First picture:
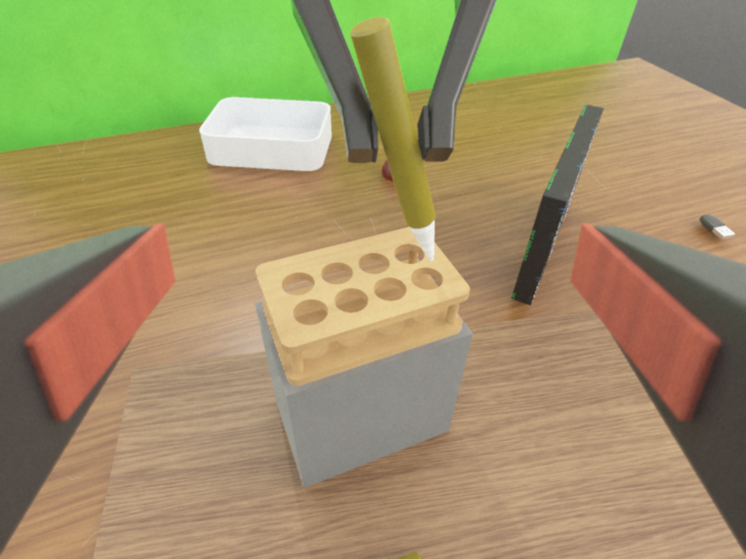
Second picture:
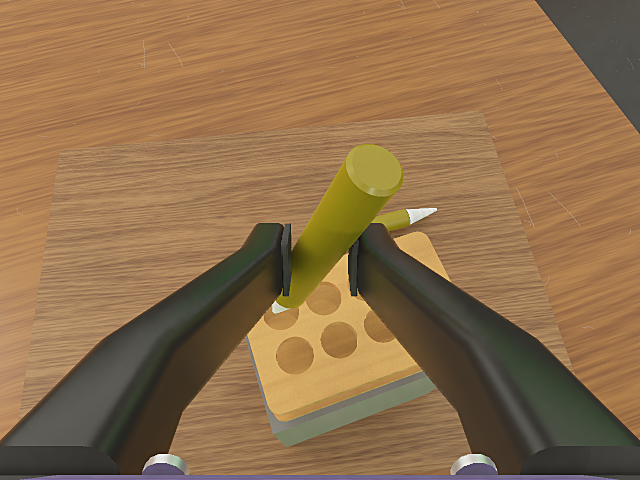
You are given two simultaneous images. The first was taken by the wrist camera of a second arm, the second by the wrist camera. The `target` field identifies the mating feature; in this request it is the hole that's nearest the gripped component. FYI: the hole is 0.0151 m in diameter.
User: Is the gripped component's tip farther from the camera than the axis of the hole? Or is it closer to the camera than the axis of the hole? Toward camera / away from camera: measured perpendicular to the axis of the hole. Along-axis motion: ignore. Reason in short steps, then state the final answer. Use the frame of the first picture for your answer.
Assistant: The first picture: leading end at (431, 259), hole at (426, 278)
The second picture: leading end at (275, 310), hole at (280, 312)
Let g be the gap along the axis, d the offset away from the first picture's camera, and s the offset to the right in the first picture
s ≈ 0.8 mm
In the first picture it looks 8.9 mm out along the axis: 0.73 g + 0.69 d = 8.9
In the second picture it looks 1.1 mm out along the axis: 0.32 g - 0.84 d + 0.44 s = 1.1
Solving: g = 9.6 mm, d = 2.8 mm
Answer: farther

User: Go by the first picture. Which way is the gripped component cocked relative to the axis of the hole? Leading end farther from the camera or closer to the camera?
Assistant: farther

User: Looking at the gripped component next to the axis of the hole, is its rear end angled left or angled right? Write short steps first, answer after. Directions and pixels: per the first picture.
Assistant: Leading end at (431, 259)
50 mm back along its center line: (406, 166)
If it were straight, that would be at (444, 161)
The difference has a component of 36.6 px left
At about 2.6 px/mm, that's 36.6 / 2.6 = 14.1 mm
Its rear end leans asin(14.1 / 50) = 16° that way, so its leading end points right
Answer: left

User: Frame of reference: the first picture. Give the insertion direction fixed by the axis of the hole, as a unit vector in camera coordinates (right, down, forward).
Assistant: [-0.02, 0.72, 0.69]

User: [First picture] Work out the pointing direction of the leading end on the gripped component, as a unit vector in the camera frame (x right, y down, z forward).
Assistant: [0.27, 0.69, 0.67]

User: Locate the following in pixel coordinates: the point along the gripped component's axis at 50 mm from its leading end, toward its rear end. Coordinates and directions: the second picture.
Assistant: (309, 262)

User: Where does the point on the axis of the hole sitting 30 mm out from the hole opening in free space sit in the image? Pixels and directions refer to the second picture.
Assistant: (274, 286)

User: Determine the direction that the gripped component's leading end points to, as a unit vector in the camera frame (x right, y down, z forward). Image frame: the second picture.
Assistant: [-0.29, 0.42, 0.86]

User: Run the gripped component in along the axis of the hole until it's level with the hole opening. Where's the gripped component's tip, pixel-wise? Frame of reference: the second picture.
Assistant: (277, 318)

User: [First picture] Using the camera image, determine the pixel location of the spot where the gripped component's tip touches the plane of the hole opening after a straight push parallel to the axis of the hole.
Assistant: (429, 274)

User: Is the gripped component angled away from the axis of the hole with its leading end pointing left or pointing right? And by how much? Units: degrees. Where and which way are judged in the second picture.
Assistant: left, 16 degrees

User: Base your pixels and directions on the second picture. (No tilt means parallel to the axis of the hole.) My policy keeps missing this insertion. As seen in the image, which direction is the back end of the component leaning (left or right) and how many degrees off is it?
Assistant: Right, 16 degrees
